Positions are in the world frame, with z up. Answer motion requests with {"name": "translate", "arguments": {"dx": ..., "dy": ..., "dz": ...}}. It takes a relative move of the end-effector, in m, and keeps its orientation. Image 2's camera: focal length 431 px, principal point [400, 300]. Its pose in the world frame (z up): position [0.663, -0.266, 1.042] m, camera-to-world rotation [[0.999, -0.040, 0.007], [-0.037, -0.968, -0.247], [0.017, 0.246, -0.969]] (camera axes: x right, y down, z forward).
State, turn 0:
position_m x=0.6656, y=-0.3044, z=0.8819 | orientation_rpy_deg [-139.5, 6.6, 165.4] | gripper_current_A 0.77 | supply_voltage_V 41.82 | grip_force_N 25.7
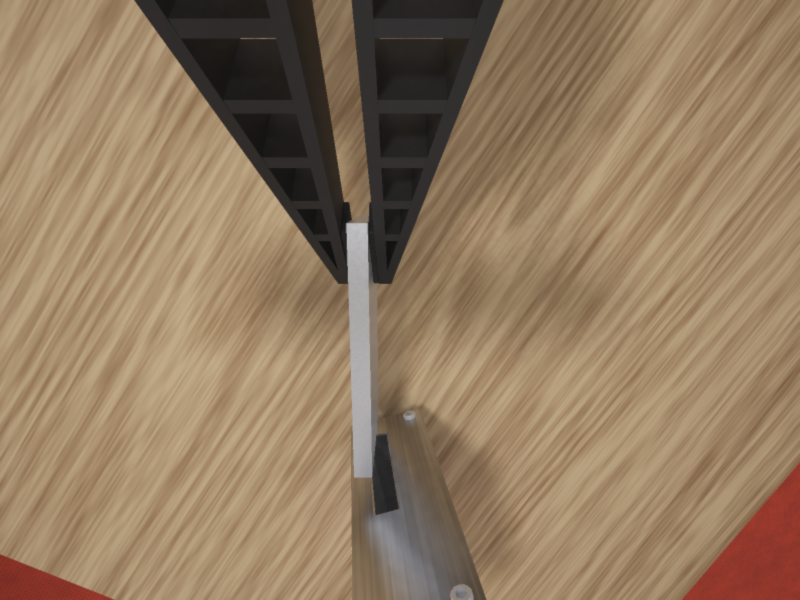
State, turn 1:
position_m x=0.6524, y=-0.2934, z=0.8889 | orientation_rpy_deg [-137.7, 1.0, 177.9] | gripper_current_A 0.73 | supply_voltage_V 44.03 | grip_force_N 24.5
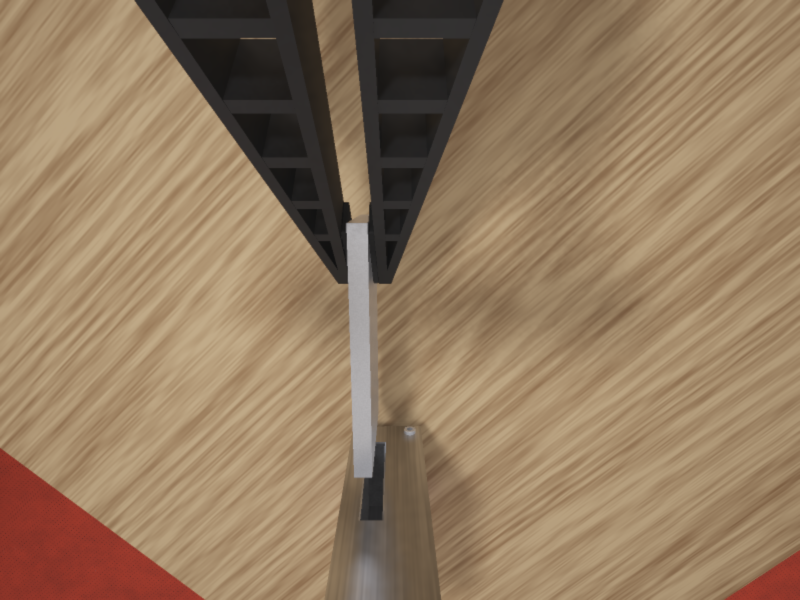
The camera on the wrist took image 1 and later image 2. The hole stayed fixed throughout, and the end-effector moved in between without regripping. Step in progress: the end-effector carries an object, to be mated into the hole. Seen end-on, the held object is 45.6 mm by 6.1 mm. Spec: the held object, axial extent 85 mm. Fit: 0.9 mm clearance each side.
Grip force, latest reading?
24.5 N
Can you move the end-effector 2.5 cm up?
{"name": "translate", "arguments": {"dx": 0.0000, "dy": 0.0000, "dz": 0.0250}}
